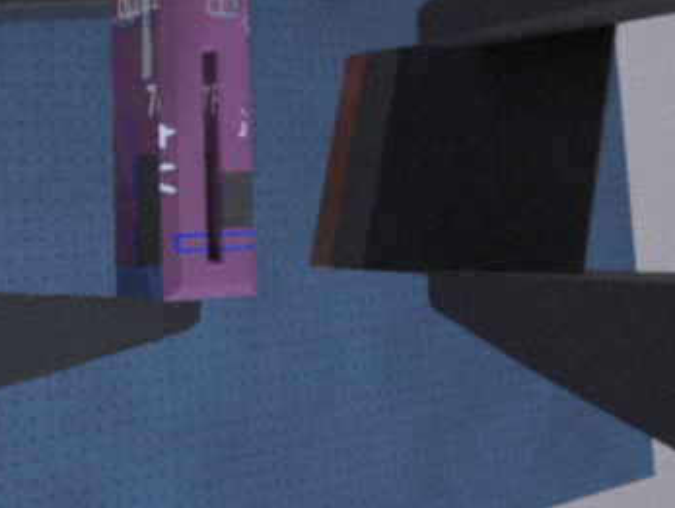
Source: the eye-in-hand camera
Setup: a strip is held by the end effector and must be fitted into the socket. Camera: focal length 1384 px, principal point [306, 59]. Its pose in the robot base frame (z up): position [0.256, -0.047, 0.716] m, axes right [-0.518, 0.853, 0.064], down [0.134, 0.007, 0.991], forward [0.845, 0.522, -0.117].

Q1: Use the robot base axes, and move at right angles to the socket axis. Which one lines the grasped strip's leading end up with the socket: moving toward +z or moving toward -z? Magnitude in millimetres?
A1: -z, 2 mm
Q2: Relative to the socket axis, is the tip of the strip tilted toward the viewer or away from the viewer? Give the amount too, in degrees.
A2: Toward, 3 degrees
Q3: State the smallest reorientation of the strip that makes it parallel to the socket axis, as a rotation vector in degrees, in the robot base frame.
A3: [0, -1, 3]
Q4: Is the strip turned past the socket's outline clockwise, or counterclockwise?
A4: clockwise
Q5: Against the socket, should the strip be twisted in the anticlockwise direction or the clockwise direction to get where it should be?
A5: anticlockwise
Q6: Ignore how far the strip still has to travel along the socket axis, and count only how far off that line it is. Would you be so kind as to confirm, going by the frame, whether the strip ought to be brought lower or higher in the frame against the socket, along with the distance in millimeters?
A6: Higher, 2 mm
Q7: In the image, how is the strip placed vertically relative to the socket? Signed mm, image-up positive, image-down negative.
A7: -2 mm
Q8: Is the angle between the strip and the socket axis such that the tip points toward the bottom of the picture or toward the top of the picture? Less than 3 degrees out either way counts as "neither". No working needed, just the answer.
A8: neither
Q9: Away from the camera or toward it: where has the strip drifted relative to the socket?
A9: Away from it
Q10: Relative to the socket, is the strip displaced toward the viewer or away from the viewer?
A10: Away from the viewer
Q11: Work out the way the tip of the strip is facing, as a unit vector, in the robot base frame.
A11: [1.00, -0.05, -0.04]
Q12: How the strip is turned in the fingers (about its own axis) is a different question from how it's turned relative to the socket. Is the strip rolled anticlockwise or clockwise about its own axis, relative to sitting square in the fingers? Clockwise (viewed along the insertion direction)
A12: Clockwise
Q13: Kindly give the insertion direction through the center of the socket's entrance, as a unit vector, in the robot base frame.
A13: [1.00, 0.00, -0.03]
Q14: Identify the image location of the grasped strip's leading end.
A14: [330, 159]
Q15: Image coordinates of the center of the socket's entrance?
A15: [212, 154]
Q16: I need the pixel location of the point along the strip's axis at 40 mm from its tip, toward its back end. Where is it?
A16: [583, 145]
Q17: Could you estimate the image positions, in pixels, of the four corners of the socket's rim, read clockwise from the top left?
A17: [203, 49], [217, 50], [222, 260], [208, 261]
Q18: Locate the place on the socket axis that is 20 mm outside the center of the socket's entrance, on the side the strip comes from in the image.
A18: [295, 145]
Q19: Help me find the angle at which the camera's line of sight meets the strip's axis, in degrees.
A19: 35 degrees
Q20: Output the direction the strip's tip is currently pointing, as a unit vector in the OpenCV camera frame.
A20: [-0.56, 0.09, 0.82]
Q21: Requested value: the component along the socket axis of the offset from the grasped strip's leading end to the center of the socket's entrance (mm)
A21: 19 mm
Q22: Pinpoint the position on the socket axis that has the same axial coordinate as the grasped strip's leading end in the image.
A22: [289, 146]
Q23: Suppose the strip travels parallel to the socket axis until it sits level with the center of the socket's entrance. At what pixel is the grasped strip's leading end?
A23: [250, 166]
